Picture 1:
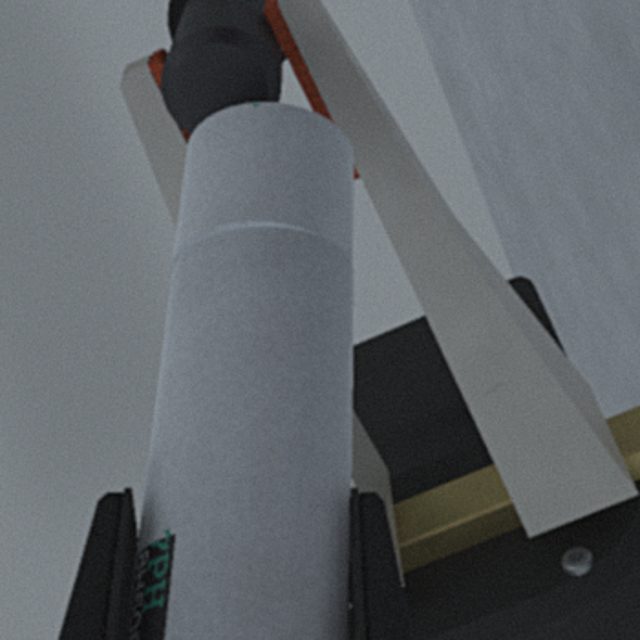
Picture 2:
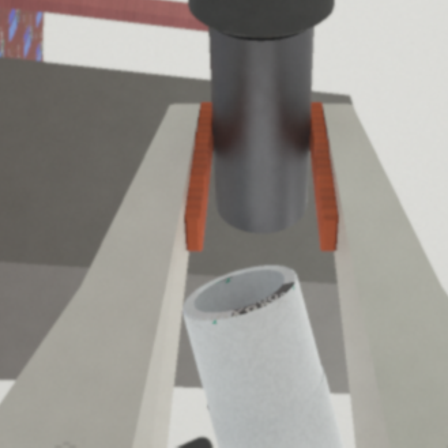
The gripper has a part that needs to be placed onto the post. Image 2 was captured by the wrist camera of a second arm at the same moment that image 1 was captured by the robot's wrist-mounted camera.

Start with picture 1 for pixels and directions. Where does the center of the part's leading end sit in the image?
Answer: (270, 156)
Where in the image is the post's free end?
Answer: (220, 89)
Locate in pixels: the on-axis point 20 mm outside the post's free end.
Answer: (211, 132)
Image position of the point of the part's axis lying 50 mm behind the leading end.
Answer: (245, 510)
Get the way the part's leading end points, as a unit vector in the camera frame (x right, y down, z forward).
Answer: [0.04, -0.74, 0.67]
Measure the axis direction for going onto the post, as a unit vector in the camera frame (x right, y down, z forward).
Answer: [0.00, -0.28, 0.96]
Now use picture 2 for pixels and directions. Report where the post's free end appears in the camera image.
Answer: (261, 208)
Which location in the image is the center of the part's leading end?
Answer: (239, 290)
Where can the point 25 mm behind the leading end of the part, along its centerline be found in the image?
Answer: (272, 414)
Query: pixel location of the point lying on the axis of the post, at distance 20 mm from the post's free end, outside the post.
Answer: (261, 281)
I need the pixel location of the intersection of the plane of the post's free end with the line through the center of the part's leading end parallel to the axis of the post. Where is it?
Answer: (238, 239)
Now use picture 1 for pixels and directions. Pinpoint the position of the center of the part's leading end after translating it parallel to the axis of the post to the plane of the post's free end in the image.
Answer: (272, 126)
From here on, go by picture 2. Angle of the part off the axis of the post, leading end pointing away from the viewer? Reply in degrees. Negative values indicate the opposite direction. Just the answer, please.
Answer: 28
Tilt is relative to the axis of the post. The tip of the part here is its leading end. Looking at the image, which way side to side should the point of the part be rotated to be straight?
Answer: Right
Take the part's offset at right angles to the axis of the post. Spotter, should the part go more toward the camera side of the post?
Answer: No
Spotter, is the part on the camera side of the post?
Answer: Yes
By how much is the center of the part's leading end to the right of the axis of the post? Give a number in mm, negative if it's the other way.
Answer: -4.5
